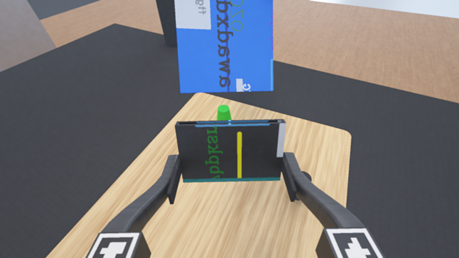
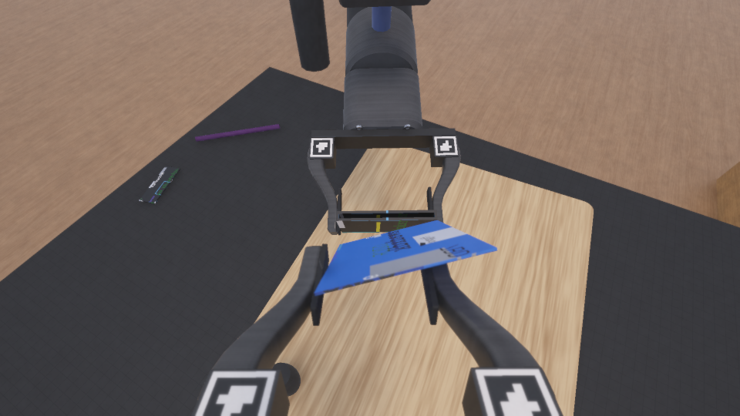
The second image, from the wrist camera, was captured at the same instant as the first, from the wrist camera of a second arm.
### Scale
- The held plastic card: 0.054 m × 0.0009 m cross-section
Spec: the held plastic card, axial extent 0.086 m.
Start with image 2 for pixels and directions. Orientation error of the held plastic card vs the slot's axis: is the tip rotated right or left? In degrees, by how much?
left, 1°
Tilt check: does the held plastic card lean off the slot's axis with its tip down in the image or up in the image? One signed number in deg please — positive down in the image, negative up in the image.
-18
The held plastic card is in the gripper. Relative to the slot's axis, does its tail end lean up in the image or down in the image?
down
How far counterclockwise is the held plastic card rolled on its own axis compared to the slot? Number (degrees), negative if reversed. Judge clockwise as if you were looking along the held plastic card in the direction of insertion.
13
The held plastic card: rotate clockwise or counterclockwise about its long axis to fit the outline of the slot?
clockwise
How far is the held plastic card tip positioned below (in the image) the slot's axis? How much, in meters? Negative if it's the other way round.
0.013
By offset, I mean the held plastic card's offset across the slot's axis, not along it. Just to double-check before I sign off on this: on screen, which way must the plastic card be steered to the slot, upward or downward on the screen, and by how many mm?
Upward, 13 mm
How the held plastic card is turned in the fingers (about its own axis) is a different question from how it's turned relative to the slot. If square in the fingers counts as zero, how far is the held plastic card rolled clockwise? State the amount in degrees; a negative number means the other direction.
-13
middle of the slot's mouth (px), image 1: [230, 122]
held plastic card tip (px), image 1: [229, 92]
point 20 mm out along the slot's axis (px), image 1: [229, 85]
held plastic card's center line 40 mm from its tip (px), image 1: [226, 17]
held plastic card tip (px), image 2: [388, 233]
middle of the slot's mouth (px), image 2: [386, 215]
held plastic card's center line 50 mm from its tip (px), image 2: [395, 249]
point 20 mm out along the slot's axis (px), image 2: [388, 206]
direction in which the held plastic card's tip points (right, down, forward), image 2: [0.00, -0.06, 1.00]
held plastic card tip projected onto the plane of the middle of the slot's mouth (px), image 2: [387, 237]
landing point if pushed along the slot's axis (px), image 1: [229, 113]
